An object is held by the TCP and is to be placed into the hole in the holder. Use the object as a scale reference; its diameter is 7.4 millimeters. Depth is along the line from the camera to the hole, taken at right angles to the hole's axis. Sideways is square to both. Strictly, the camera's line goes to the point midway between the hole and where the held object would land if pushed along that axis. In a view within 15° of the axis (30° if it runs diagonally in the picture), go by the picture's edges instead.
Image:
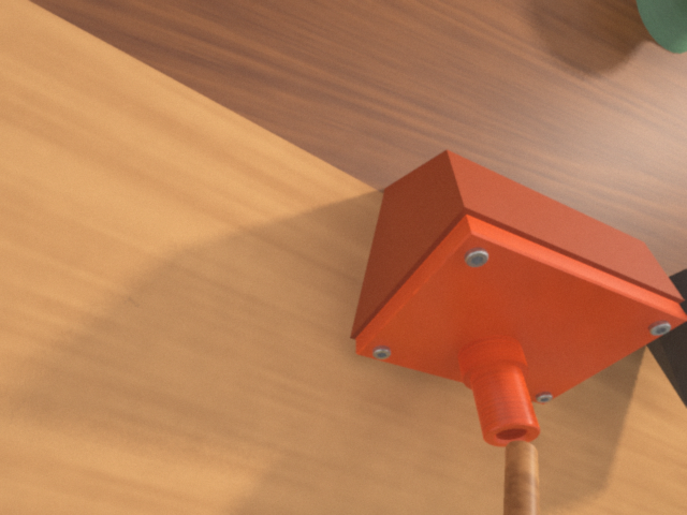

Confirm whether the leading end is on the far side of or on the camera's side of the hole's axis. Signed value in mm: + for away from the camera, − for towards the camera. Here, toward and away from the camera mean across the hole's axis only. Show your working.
Leading end at [521, 451], hole at [511, 436]
Gap along the axis ≈ 5.0 mm
Pushed straight in, it lands at [515, 431]
Its miss has a component of 4.4 px towards the camera
Scale that way ≈ 1.6 px/mm
Offset = 4.4 / 1.6 = 2.8 mm
Answer: -2.8
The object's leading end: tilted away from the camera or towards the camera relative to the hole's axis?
Away
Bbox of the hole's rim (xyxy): [496, 429, 527, 442]
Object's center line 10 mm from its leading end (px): [521, 487]
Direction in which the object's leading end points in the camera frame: [0.32, -0.48, 0.81]
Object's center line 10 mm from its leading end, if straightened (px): [533, 494]
